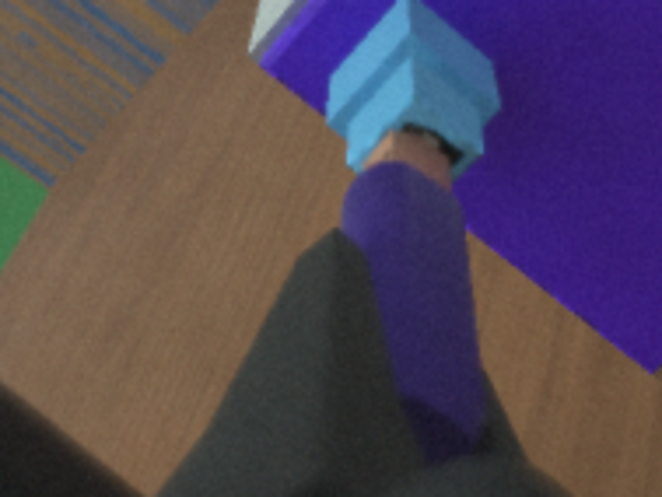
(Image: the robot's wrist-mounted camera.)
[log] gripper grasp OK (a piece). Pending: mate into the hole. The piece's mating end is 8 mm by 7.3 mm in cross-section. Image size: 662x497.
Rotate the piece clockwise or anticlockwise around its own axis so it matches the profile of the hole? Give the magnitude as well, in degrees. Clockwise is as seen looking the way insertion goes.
3° clockwise
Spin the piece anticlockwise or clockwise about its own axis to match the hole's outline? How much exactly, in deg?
3° clockwise
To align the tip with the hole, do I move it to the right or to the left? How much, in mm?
1.6 mm right
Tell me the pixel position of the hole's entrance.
(415, 160)
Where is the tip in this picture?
(401, 164)
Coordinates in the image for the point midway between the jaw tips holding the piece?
(394, 312)
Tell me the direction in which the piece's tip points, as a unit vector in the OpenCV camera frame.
[0.02, -0.53, 0.85]
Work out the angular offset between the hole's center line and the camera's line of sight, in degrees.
25
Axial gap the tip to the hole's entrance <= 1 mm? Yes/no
yes
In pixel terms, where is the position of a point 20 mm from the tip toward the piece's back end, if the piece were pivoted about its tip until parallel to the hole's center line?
(404, 245)
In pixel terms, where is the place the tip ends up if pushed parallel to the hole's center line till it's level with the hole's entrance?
(401, 163)
